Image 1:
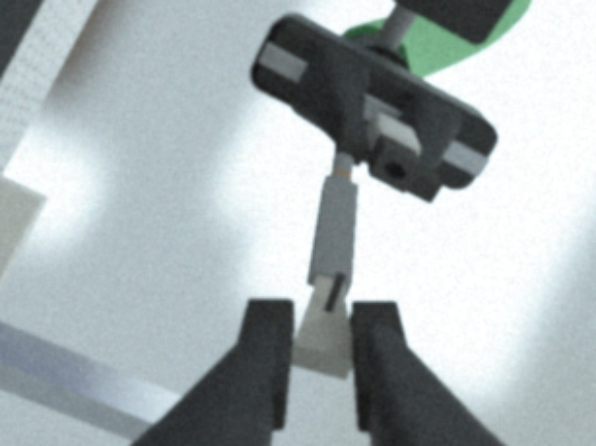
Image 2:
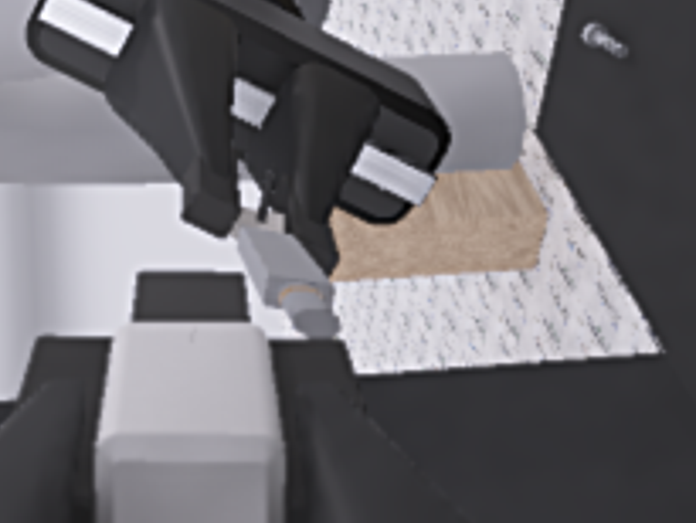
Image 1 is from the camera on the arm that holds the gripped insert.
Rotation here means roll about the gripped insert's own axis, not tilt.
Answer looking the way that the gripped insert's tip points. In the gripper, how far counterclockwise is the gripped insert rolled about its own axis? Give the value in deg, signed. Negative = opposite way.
-15
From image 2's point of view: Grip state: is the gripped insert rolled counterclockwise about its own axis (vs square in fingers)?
Yes
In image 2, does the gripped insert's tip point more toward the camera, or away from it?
Toward
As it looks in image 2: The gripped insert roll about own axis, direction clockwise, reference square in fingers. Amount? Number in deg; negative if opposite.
-15
